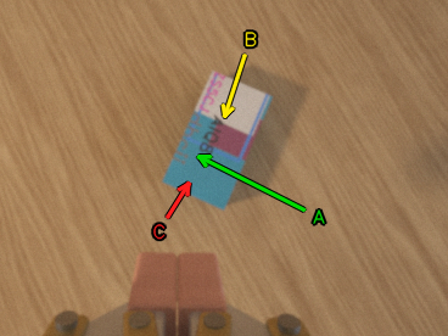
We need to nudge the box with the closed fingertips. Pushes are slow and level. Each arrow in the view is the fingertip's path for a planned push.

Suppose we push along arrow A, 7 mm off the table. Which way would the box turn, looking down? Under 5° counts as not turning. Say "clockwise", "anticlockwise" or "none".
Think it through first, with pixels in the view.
The push goes from [303, 209] to [199, 156].
In the view, it goes mostly left.
The center of mass is at [215, 141].
The push's line passes below the center of mass.
Pushing left, below the center of mass, turns it clockwise.
Answer: clockwise
